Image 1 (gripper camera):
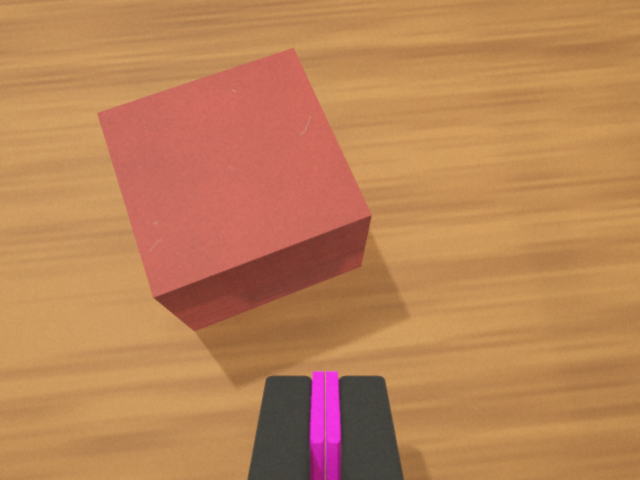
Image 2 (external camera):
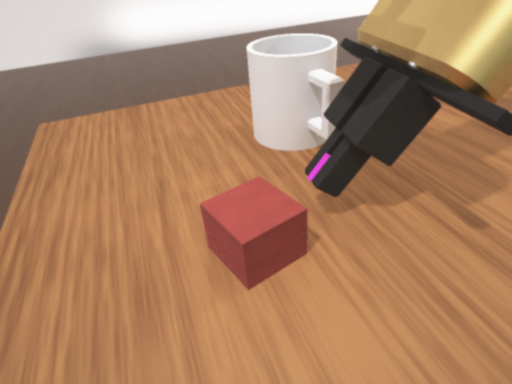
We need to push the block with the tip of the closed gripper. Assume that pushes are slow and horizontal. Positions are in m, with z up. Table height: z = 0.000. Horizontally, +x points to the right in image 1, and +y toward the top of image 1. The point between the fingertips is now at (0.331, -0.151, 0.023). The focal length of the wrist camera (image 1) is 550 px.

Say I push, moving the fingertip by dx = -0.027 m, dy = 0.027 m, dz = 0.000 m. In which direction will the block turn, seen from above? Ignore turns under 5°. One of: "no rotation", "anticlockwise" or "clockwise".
clockwise

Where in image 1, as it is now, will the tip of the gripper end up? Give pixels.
(188, 269)

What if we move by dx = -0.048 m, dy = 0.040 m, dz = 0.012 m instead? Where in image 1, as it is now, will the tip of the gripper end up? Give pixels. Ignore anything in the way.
(64, 182)

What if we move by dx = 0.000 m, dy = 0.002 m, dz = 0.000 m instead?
(325, 405)

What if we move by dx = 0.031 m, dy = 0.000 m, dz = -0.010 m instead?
(482, 416)

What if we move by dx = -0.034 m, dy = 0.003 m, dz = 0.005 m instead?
(127, 392)
